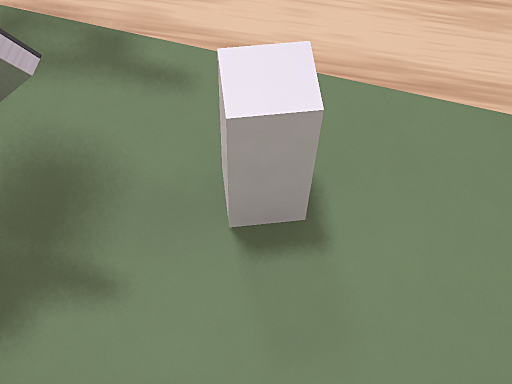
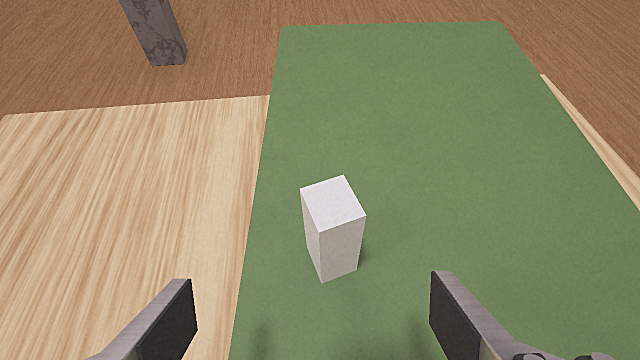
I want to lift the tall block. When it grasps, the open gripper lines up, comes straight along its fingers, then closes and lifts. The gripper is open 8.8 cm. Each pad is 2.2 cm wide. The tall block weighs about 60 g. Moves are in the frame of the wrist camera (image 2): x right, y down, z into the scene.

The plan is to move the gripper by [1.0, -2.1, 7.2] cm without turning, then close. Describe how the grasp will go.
It's held firmly, and lifts cleanly.
